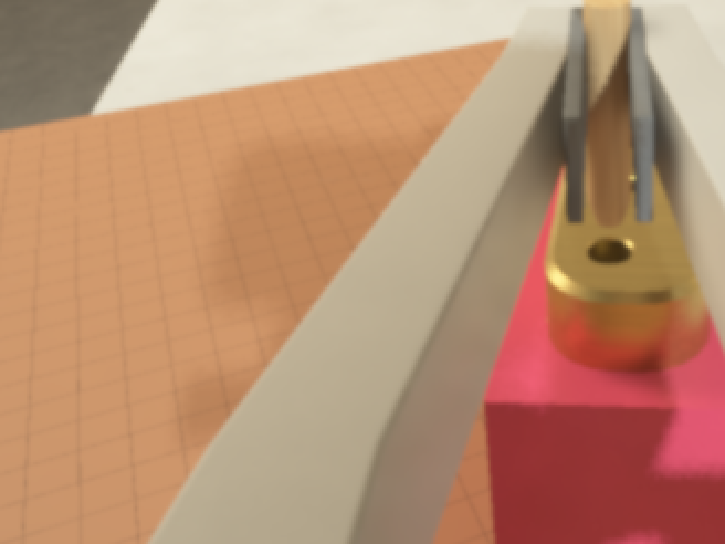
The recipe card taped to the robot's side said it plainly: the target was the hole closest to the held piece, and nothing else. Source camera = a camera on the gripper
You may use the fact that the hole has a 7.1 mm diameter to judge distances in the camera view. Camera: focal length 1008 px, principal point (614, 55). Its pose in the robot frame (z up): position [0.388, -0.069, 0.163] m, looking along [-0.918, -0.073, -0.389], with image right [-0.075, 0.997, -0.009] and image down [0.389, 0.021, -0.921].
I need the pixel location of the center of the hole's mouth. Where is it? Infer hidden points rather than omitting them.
(609, 250)
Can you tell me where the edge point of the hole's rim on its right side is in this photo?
(632, 250)
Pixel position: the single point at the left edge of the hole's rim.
(587, 250)
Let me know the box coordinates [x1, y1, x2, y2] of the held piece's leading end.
[596, 212, 623, 227]
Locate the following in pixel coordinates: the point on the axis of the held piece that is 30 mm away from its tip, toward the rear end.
(607, 32)
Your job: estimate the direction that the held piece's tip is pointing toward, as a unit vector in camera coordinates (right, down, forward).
[0.01, 0.92, 0.39]
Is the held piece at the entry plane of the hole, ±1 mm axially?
no
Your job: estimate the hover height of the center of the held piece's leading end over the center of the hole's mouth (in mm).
8 mm
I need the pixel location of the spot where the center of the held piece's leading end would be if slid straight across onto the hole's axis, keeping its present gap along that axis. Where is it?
(609, 206)
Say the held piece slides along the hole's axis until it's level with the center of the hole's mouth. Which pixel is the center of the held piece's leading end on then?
(610, 264)
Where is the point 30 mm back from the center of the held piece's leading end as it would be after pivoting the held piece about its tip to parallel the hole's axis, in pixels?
(607, 32)
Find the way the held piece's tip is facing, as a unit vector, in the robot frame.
[0.00, 0.00, -1.00]
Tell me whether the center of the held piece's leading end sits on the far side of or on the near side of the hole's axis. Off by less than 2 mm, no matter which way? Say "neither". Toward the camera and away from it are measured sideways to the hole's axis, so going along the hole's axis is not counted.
near side
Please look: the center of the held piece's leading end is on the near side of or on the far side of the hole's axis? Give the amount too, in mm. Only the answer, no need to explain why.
near side, 4 mm
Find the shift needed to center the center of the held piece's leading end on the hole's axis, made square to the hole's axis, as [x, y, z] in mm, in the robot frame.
[-3.7, -0.4, 0.0]
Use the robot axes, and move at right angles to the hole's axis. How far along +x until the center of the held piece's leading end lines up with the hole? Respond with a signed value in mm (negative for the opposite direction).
-4
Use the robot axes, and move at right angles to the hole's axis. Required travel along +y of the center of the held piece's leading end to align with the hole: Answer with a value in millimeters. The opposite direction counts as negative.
0
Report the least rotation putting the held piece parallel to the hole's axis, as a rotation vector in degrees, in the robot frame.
[0, 0, 0]
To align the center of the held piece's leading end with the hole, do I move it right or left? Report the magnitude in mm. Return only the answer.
0 mm
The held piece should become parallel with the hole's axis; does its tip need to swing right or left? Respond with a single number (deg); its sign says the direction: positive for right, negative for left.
0
